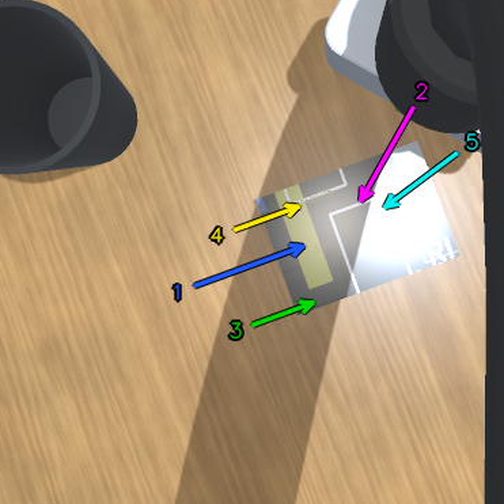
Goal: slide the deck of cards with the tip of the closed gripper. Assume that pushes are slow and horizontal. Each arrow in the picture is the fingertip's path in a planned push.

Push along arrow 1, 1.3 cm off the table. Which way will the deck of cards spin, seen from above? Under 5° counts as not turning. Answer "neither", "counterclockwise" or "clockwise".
neither
